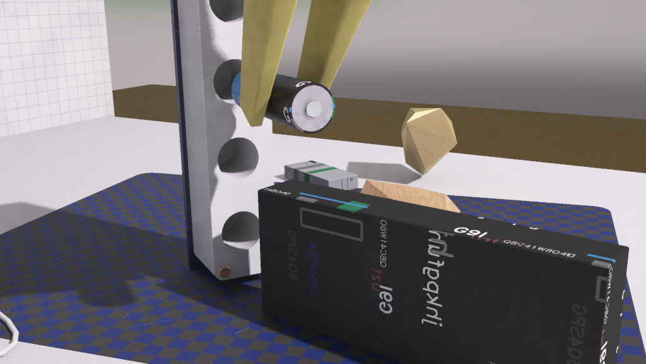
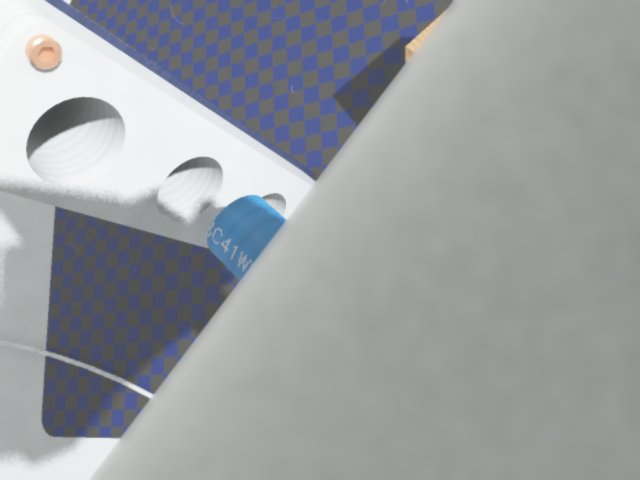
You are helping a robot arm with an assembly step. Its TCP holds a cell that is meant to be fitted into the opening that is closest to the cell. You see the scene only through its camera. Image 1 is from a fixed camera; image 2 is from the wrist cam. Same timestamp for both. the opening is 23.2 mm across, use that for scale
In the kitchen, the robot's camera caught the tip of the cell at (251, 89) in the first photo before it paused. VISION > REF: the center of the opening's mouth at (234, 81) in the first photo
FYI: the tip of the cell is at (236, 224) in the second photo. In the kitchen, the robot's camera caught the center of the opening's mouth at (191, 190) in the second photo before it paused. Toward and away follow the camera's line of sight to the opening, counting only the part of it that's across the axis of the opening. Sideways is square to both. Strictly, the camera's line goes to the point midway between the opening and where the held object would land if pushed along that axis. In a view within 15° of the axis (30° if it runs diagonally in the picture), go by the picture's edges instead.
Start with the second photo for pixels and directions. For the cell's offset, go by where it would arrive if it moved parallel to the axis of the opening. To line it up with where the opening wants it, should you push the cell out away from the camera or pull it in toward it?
Pull in
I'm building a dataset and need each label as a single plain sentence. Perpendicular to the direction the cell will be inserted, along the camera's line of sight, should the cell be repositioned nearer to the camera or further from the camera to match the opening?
It should be repositioned nearer to the camera.
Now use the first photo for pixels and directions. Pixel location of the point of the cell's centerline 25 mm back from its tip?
(270, 95)
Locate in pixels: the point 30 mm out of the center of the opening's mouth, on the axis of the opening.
(256, 87)
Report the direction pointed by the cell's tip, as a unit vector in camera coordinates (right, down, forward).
[-0.45, -0.23, 0.86]
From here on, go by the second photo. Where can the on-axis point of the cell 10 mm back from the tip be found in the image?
(258, 245)
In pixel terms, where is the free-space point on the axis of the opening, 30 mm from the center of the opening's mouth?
(254, 249)
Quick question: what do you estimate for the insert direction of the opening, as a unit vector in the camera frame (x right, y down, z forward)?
[-0.68, -0.59, 0.44]
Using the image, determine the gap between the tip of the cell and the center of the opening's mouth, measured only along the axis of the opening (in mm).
19.0
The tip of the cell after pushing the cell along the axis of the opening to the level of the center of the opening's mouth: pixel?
(198, 188)
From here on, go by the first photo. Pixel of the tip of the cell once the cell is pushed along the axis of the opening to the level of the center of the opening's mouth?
(237, 85)
